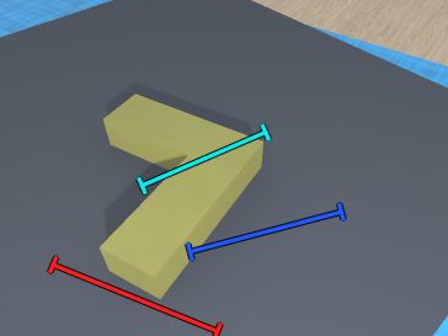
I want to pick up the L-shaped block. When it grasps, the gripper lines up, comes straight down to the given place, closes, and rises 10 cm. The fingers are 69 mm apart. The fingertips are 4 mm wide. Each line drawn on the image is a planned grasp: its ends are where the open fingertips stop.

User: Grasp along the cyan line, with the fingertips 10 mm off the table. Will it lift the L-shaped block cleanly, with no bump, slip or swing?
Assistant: Yes.
